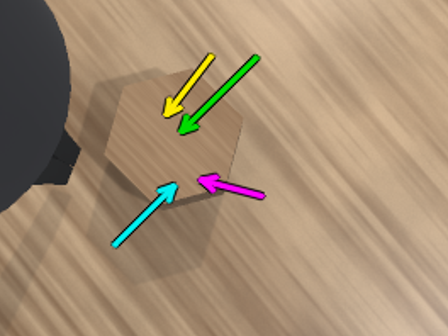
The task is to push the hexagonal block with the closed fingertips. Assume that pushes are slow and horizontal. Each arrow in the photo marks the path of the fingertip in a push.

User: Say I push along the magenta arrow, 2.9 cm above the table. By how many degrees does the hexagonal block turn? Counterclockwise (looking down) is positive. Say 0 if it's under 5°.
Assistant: -11
